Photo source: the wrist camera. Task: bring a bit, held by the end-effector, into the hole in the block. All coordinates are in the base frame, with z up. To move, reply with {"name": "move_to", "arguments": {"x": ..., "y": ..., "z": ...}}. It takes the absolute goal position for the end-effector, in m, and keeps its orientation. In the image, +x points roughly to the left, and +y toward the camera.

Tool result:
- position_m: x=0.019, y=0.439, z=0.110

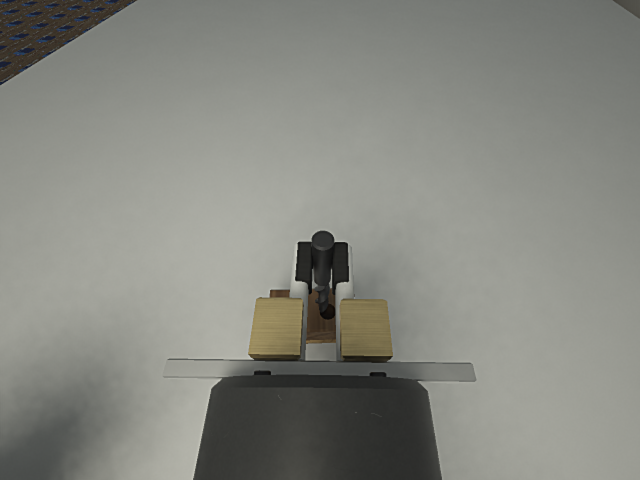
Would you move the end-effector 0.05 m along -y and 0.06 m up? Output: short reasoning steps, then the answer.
Now at x=0.019, y=0.439, z=0.110
Move by x=0.000, y=-0.050, z=0.060
x: 0.019 + 0.000 = 0.019
y: 0.439 - 0.050 = 0.389
z: 0.110 + 0.060 = 0.170
Answer: {"name": "move_to", "arguments": {"x": 0.019, "y": 0.389, "z": 0.170}}
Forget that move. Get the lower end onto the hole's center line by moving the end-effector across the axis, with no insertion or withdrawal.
{"name": "move_to", "arguments": {"x": 0.015, "y": 0.441, "z": 0.110}}
